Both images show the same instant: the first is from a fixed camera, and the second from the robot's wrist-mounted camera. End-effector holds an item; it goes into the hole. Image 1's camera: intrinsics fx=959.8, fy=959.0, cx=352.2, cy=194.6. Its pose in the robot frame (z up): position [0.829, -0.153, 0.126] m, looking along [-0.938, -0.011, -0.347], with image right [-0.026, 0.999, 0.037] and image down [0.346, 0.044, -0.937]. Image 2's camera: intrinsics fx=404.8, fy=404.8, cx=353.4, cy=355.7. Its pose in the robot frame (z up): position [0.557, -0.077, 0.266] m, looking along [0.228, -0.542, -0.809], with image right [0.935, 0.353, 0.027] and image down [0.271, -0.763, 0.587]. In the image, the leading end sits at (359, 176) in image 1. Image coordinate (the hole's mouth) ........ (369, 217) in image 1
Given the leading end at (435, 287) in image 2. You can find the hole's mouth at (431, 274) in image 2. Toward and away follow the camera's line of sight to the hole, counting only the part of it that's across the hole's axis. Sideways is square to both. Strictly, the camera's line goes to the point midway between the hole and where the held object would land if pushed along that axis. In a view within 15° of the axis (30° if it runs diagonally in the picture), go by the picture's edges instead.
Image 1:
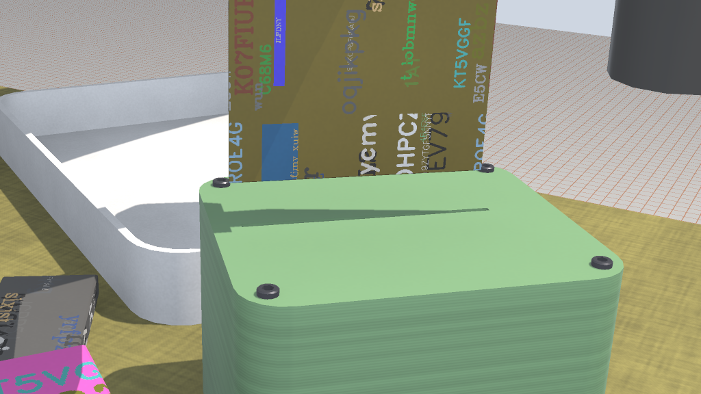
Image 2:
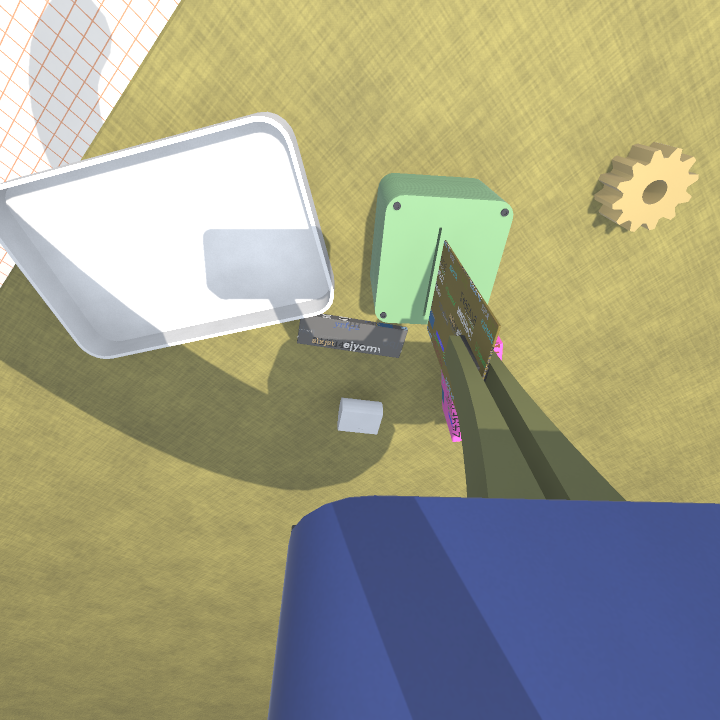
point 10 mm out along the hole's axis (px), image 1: (371, 172)
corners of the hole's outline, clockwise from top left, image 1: (244, 224), (483, 208), (486, 210), (245, 226)
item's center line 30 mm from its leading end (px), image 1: (366, 32)
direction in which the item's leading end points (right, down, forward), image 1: [-0.04, 0.93, 0.36]
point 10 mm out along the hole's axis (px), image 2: (435, 282)
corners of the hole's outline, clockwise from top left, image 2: (439, 229), (441, 229), (425, 314), (422, 314)
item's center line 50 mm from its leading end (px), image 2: (457, 335)
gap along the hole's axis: 9.7 mm
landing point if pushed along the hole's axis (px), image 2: (432, 279)
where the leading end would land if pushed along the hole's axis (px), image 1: (357, 219)
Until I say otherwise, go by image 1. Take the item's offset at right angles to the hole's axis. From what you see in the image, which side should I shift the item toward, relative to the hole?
The right
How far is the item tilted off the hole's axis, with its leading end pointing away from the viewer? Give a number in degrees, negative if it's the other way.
1
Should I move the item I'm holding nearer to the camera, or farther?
I should move it farther.
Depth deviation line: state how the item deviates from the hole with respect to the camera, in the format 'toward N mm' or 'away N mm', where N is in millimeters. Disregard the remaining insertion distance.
toward 1.8 mm
